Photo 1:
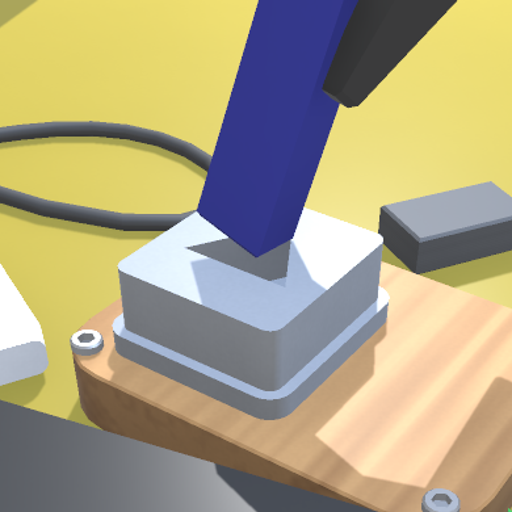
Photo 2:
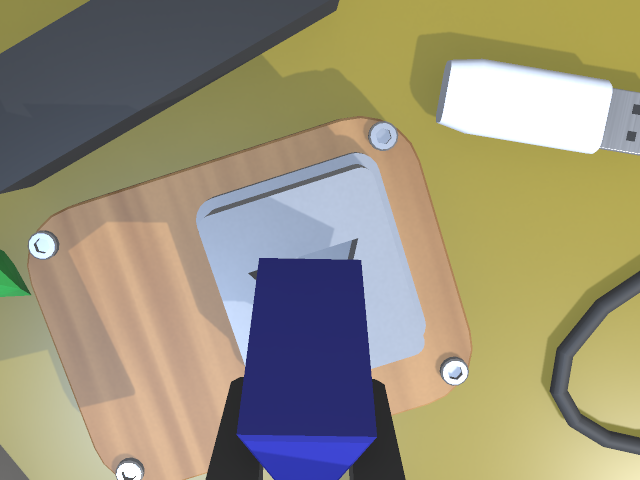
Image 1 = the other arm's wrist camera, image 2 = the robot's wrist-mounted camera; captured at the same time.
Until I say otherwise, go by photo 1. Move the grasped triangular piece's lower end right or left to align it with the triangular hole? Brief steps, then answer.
Leading end at (248, 238), triangular hole at (254, 251)
Gap along the axis ≈ 3.4 mm
Pushed straight in, it lands at (248, 256)
Its miss has a component of 5.7 px left
Scale that way ≈ 6.07 px/mm
Offset = 5.7 / 6.07 = 0.9 mm
So: right
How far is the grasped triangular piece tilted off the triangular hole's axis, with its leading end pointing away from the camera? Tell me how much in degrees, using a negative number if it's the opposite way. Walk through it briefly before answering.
If it were straight, the grasped triangular piece would be seen about 60° from end-on
It's seen about 73° from end-on
Its tail end leans 73 - 60 = 13° away from the camera, so its leading end points toward the camera
So: -13
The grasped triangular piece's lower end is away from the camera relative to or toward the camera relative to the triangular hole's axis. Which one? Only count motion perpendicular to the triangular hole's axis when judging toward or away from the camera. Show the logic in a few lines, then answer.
Photo 1: leading end at (248, 238), triangular hole at (254, 251)
Photo 2: leading end at (309, 281), triangular hole at (313, 286)
Let g be the gap along the axis, d the offset away from photo 1's camera, and s the offset to the right in photo 1
s ≈ -0.9 mm
In photo 1 it looks 2.2 mm out along the axis: 0.86 g + 0.52 d = 2.2
In photo 2 it looks -0.5 mm across the axis (right is positive): 0.77 d - 0.64 s = -0.5
Solving: g = 3.4 mm, d = -1.4 mm
So: toward
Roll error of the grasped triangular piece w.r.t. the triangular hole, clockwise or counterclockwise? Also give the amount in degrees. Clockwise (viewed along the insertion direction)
19° clockwise
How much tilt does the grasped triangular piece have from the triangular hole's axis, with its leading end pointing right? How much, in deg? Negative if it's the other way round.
-18
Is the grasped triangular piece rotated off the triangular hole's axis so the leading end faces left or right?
left
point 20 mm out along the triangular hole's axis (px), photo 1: (253, 136)
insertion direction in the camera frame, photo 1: [-0.04, 0.72, 0.69]
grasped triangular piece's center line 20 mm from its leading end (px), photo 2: (308, 357)
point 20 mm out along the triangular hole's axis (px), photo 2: (314, 315)
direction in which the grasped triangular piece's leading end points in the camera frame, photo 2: [0.00, -0.51, 0.86]
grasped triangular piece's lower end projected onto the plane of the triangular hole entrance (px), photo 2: (309, 277)
